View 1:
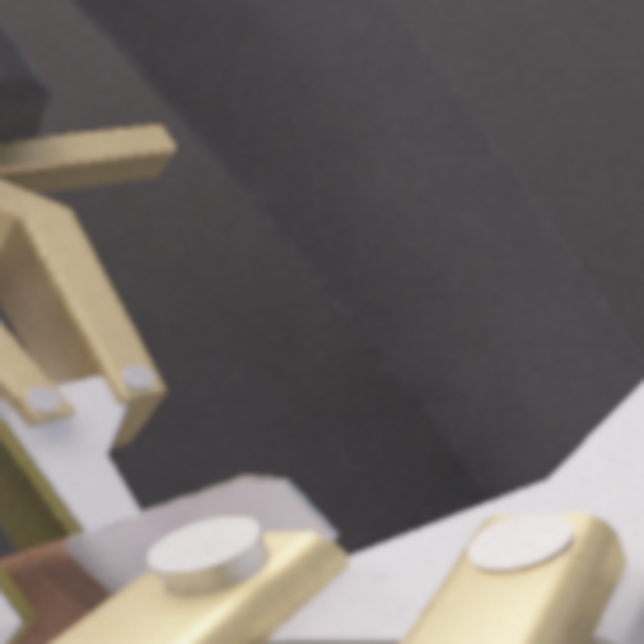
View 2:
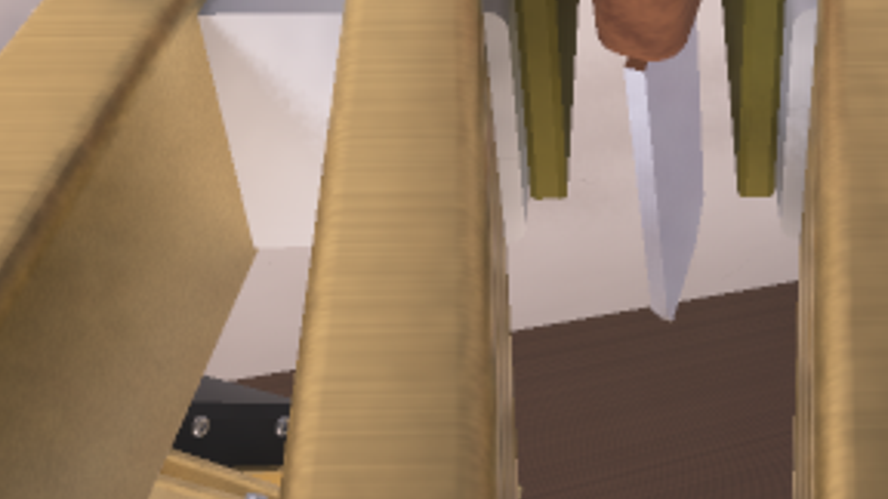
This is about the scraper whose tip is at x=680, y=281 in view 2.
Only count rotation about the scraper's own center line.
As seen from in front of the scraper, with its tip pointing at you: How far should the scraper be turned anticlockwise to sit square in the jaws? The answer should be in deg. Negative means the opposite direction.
-18
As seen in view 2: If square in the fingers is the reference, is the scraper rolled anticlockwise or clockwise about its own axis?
clockwise
